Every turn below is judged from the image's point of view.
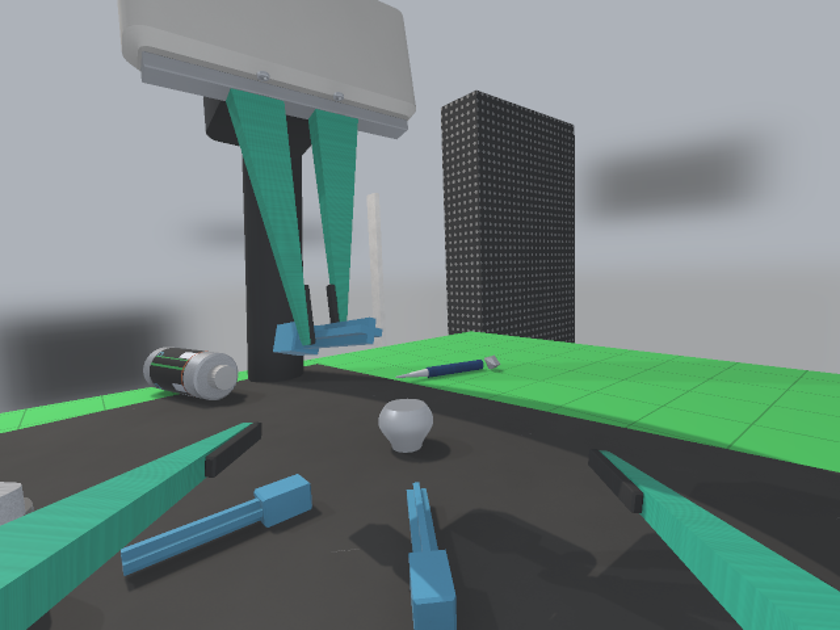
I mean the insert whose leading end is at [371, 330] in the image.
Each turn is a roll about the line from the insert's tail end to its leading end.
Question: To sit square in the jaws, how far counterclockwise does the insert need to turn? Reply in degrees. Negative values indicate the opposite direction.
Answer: 14.6
